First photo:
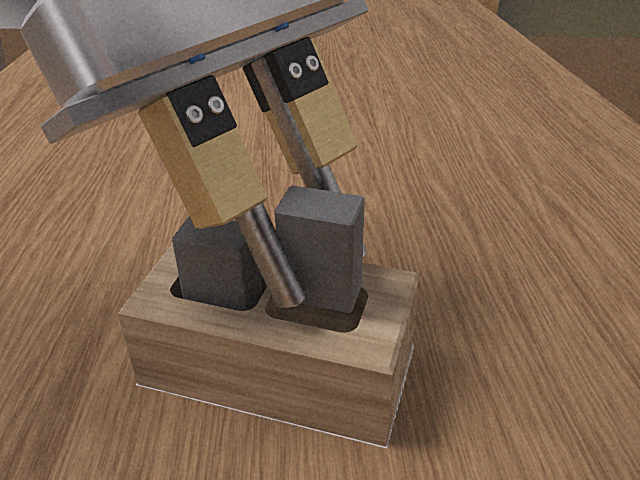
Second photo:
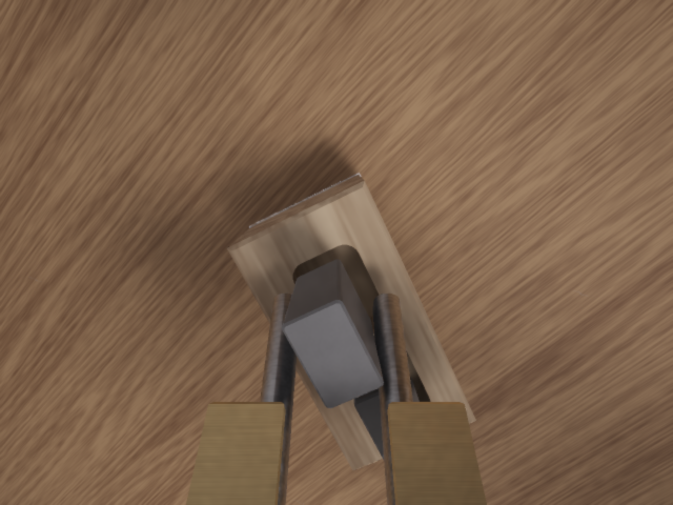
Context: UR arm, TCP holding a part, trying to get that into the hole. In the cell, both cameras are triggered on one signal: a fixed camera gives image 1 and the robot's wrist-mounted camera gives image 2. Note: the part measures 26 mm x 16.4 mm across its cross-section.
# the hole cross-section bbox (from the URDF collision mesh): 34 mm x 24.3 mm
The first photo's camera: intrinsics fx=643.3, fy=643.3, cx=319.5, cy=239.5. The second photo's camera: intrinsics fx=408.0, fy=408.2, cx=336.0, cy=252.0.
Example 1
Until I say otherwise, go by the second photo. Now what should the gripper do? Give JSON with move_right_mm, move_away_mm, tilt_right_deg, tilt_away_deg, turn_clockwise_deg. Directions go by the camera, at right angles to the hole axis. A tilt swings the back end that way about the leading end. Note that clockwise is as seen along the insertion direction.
{"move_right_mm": 2.4, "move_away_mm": -0.1, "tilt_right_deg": 0, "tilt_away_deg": 0, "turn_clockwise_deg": 0}
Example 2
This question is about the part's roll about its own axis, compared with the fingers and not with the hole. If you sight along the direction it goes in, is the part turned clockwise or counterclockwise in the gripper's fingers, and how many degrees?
Counterclockwise, 26.0 degrees
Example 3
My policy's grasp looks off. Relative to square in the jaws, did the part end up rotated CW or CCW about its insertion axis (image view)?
CCW
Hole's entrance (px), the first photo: (317, 301)
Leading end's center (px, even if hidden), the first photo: (321, 292)
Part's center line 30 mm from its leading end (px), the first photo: (320, 224)
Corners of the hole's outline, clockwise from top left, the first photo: (283, 271), (371, 288), (354, 335), (260, 315)
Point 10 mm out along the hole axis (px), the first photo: (316, 280)
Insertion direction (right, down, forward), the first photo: [0.01, 0.79, 0.61]
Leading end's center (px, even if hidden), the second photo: (334, 301)
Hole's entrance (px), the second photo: (341, 297)
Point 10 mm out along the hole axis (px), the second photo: (341, 308)
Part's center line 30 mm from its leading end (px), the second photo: (333, 341)
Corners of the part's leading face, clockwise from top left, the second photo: (297, 279), (338, 259), (370, 322), (330, 340)
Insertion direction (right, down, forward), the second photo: [0.00, -0.24, 0.97]
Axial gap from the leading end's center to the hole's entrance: 2.9 mm
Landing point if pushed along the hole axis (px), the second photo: (334, 298)
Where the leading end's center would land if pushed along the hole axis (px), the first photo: (321, 298)
